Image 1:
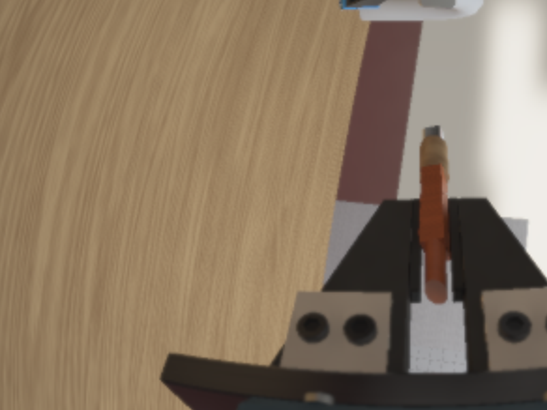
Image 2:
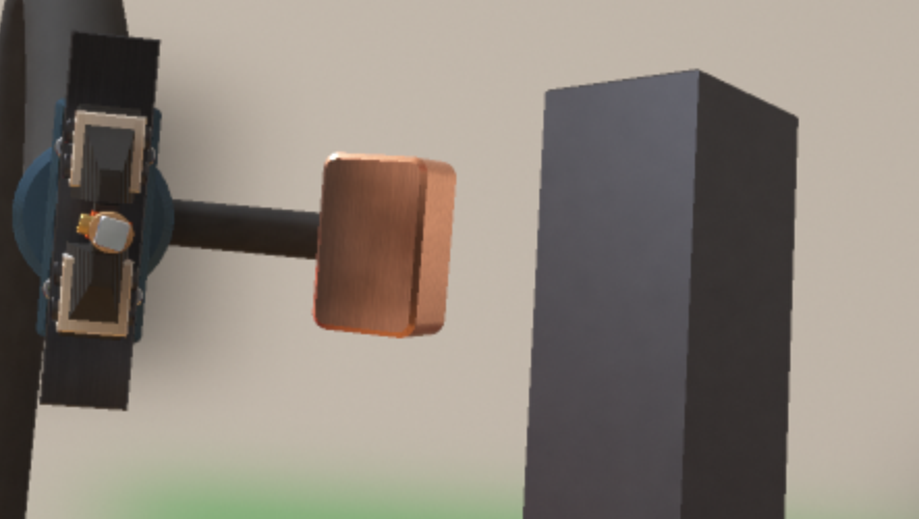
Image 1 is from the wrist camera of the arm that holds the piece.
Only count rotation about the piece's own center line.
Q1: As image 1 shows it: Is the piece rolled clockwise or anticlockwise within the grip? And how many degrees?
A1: anticlockwise, 11.6°
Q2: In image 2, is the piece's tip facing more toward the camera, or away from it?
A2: toward
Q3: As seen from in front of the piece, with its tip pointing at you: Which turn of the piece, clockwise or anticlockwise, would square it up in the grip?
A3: anticlockwise
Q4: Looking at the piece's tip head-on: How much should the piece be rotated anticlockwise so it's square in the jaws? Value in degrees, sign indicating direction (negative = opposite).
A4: +11.6
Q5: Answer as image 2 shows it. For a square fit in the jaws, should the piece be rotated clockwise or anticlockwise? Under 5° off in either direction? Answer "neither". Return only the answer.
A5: anticlockwise
